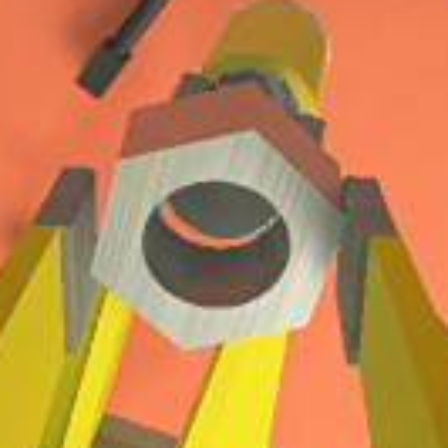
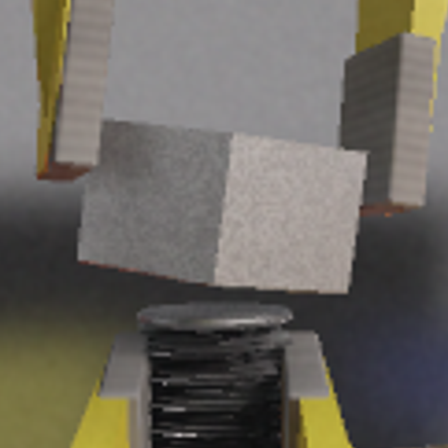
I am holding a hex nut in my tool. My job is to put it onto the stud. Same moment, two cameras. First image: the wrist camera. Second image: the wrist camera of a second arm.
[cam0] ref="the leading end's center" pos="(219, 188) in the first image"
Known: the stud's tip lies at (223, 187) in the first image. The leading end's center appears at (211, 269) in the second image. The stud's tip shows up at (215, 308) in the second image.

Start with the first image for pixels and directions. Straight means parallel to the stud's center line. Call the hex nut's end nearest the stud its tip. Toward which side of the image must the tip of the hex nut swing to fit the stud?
Right
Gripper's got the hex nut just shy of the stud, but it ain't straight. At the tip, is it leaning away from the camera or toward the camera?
Toward
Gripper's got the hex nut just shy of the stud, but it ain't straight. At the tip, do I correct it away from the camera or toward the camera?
Away
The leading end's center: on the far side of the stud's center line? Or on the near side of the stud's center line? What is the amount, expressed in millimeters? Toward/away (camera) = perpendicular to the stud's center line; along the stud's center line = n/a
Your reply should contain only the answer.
2.0 mm to the near side
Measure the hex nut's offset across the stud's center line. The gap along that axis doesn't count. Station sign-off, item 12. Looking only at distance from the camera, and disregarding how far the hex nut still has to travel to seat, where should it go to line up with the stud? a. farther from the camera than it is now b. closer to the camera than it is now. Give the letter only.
a
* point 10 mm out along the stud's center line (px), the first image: (215, 208)
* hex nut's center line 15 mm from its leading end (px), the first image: (217, 230)
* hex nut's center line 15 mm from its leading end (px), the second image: (224, 171)
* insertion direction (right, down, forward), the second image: [0.01, 0.99, 0.15]
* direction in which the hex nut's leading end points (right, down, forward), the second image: [-0.13, 0.97, 0.20]
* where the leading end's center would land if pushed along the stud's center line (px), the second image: (212, 307)
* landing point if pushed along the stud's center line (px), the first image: (224, 177)
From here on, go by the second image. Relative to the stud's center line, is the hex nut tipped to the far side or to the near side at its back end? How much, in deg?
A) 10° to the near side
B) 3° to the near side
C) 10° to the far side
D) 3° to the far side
B
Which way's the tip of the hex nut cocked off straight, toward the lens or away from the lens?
Away
